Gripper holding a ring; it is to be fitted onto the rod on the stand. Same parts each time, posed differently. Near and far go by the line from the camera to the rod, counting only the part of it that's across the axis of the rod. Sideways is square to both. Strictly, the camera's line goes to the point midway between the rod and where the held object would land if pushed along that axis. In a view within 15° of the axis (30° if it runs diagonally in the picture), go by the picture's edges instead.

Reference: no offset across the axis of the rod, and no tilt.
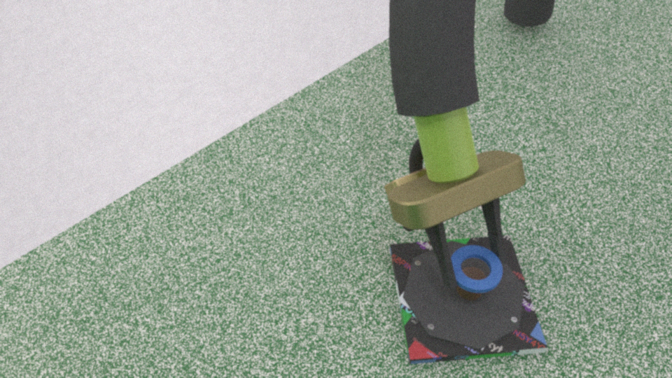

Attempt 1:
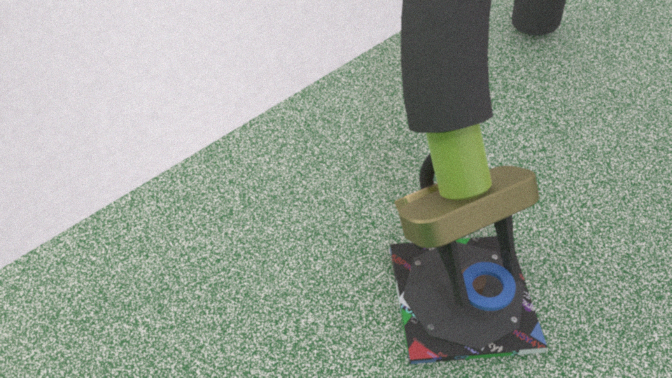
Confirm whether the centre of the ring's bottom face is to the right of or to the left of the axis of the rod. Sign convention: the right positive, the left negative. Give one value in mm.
15.6

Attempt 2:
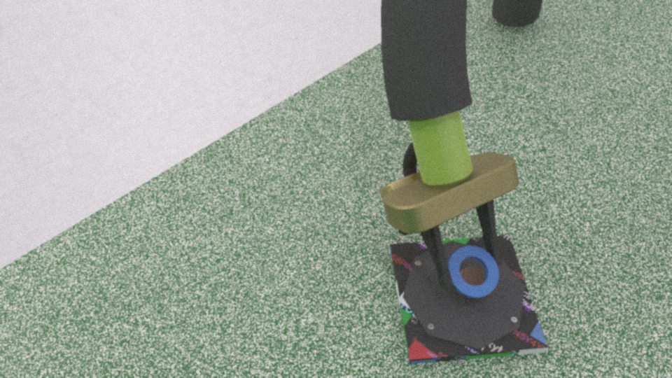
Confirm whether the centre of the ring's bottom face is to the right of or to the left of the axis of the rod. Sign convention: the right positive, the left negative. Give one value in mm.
-2.4

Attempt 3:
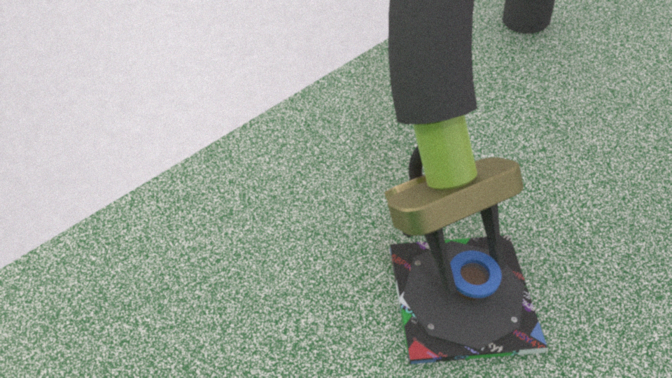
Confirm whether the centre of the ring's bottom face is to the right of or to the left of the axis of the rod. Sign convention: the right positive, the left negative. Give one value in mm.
0.6

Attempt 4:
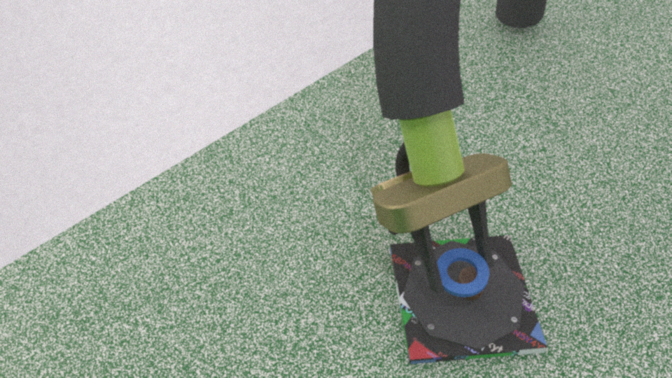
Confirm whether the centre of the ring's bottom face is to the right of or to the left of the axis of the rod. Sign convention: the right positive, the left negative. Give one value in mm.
-10.9

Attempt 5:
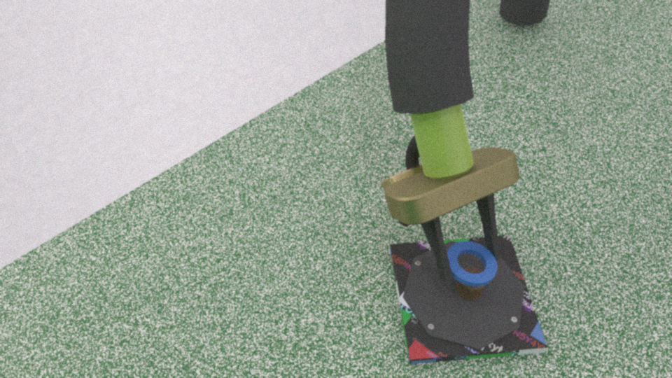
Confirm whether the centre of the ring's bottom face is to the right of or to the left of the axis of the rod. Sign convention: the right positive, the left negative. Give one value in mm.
-5.7
